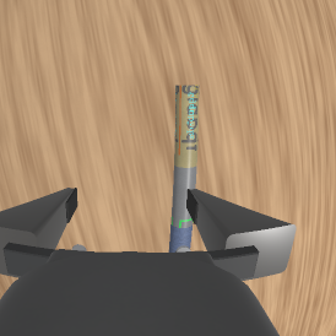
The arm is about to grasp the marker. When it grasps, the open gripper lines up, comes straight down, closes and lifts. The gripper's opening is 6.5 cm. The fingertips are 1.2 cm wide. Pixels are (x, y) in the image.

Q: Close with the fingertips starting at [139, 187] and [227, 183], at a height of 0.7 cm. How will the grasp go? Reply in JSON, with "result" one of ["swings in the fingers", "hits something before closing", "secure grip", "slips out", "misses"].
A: {"result": "secure grip"}
